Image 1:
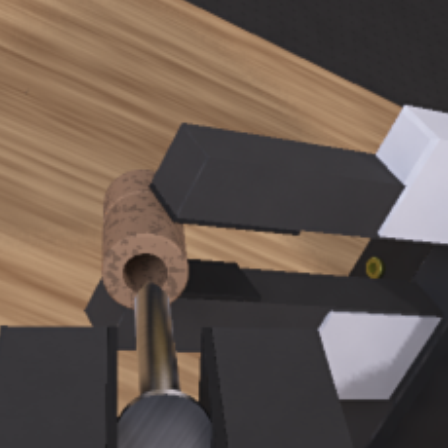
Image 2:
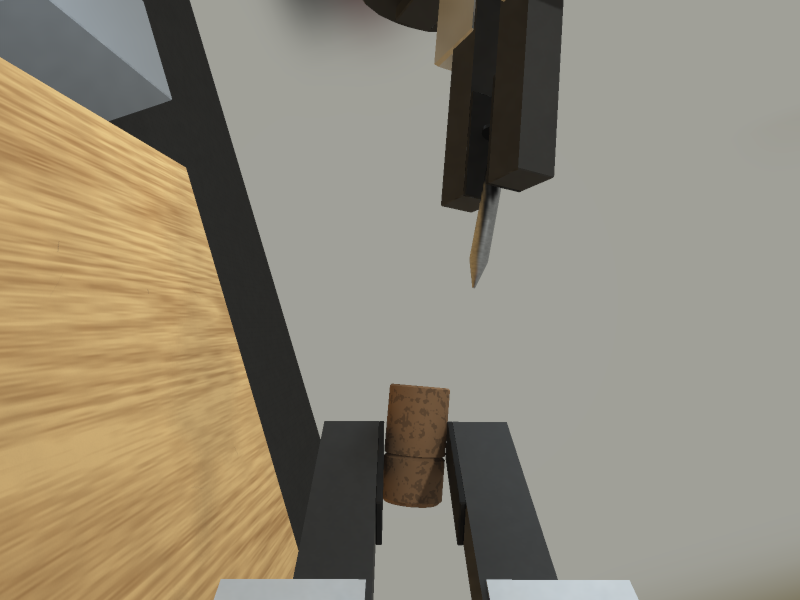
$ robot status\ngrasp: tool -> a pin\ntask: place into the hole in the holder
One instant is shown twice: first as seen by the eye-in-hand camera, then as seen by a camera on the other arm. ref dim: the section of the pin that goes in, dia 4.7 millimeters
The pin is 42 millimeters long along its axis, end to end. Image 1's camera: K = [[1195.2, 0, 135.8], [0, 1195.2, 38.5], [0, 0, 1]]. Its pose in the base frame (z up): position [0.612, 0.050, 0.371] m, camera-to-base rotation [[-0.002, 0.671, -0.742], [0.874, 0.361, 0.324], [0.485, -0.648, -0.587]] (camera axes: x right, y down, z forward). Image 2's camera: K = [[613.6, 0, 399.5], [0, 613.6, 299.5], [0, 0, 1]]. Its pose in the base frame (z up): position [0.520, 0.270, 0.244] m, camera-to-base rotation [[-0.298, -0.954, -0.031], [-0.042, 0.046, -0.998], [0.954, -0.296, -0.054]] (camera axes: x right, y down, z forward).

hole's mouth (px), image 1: (145, 273)
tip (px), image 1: (149, 282)
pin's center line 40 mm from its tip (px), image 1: (163, 430)
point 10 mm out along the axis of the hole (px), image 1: (146, 305)
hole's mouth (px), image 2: (420, 386)
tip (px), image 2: (473, 287)
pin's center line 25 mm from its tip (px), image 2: (490, 193)
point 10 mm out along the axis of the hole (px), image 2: (423, 343)
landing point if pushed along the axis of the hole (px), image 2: (466, 390)
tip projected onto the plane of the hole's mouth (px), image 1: (145, 202)
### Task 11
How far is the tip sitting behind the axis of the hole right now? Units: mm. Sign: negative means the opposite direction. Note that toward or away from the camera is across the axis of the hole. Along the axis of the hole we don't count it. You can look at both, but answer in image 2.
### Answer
6.1
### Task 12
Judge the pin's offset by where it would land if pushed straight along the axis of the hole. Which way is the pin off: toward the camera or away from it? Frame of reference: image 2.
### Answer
Away from the camera, 6.1 mm.
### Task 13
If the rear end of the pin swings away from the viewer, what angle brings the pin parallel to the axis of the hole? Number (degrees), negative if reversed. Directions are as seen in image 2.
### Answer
-3
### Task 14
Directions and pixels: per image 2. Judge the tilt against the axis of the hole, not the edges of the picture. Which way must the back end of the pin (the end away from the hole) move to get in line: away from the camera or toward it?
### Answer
Toward it
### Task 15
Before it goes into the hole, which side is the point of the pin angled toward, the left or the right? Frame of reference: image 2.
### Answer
It's angled toward the left.
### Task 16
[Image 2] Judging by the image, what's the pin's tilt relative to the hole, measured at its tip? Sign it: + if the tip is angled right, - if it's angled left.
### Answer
-6°
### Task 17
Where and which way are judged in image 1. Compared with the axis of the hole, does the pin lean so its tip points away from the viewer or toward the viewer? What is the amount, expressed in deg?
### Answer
away, 7°
